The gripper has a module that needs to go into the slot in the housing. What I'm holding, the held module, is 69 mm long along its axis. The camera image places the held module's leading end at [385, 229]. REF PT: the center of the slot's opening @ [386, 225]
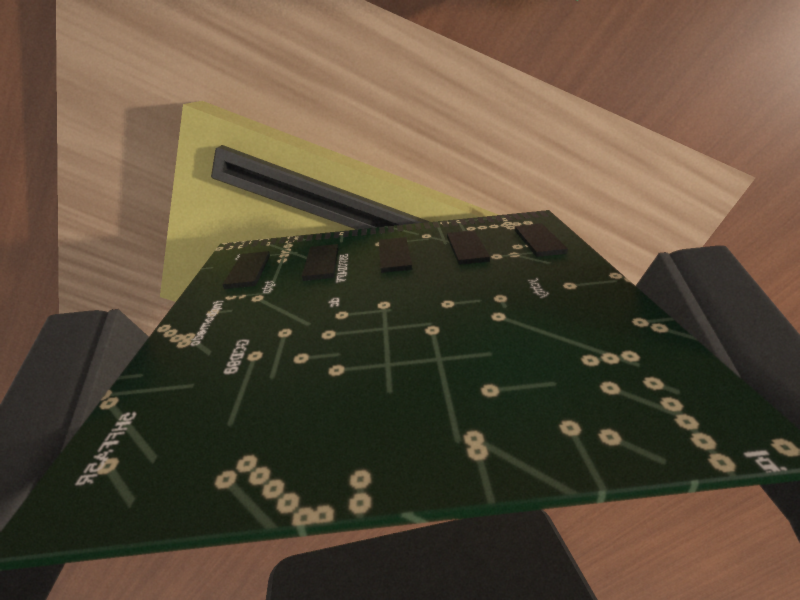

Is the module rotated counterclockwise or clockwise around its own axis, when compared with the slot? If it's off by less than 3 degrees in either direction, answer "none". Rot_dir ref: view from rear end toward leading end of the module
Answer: Counterclockwise
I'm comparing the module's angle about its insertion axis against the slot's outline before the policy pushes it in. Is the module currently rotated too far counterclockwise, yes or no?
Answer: Yes.
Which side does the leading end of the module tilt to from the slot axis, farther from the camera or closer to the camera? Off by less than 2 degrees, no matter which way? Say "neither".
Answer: neither
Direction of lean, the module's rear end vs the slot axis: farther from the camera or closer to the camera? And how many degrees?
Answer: Farther, 1 degree
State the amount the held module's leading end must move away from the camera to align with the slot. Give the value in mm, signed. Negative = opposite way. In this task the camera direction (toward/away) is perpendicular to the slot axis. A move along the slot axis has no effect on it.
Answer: 0
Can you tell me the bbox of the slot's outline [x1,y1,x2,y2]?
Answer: [225, 162, 529, 280]
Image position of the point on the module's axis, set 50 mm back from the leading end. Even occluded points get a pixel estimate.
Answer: [401, 373]
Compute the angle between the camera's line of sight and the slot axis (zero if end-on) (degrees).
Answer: 19 degrees
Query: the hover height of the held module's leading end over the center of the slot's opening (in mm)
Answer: 3 mm
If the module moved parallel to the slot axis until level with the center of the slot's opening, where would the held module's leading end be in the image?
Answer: [386, 225]
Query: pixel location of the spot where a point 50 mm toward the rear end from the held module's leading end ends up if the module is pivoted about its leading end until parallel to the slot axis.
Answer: [374, 367]
